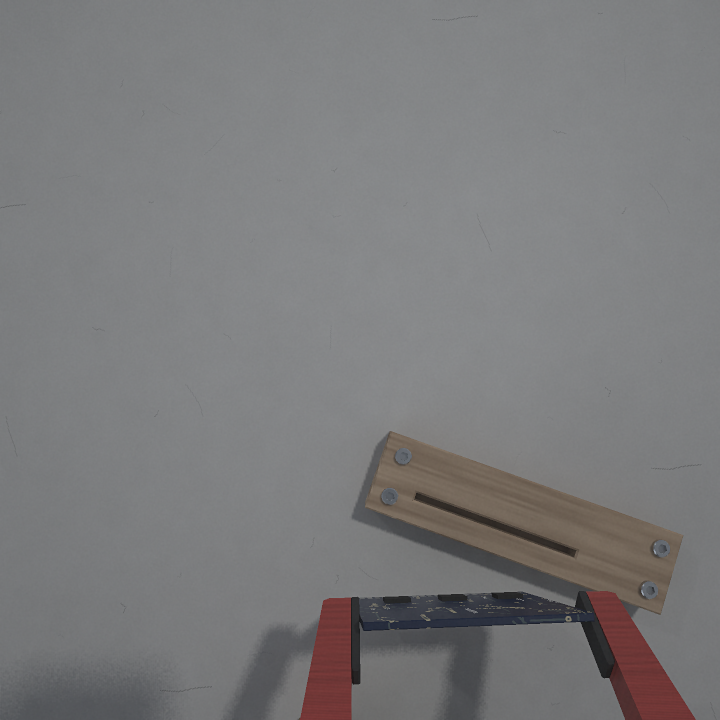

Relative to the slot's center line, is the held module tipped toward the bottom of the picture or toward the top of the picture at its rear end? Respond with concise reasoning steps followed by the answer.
Leading end at (438, 597)
30 mm back along its center line: (463, 612)
If it were straight, that would be at (455, 638)
The difference has a component of 25.1 px toward the top of the picture
At about 4.74 px/mm, that's 25.1 / 4.74 = 5.3 mm
Its rear end leans asin(5.3 / 30) = 10° that way, so its leading end points toward the bottom of the picture
=> up

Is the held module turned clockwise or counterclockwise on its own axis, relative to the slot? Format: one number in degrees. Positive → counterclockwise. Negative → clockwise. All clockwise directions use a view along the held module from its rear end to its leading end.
21

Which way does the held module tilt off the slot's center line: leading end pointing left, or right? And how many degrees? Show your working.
Leading end at (438, 597)
30 mm back along its center line: (463, 612)
If it were straight, that would be at (455, 638)
The difference has a component of 9.4 px right
At about 4.54 px/mm, that's 9.4 / 4.54 = 2.1 mm
Its rear end leans asin(2.1 / 30) = 4° that way, so its leading end points left
=> 4° left

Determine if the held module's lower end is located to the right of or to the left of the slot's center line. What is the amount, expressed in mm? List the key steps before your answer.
Leading end at (438, 597), slot at (495, 525)
Gap along the axis ≈ 2.9 mm
Pushed straight in, it lands at (436, 594)
Its miss has a component of 59.5 px left
Scale that way ≈ 3.61 px/mm
Offset = 59.5 / 3.61 = 16.5 mm
=> 16.5 mm left

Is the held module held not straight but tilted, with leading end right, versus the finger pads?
no

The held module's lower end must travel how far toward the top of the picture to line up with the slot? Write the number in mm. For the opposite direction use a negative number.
18.7

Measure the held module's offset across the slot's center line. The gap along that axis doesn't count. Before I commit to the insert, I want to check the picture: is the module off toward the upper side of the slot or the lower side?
It's off toward the lower side in the picture.
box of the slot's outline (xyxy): [414, 492, 577, 558]
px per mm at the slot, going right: 3.6
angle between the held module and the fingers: 46°
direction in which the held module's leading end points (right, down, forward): [-0.06, 0.28, 0.96]
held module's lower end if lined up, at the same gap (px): (497, 527)
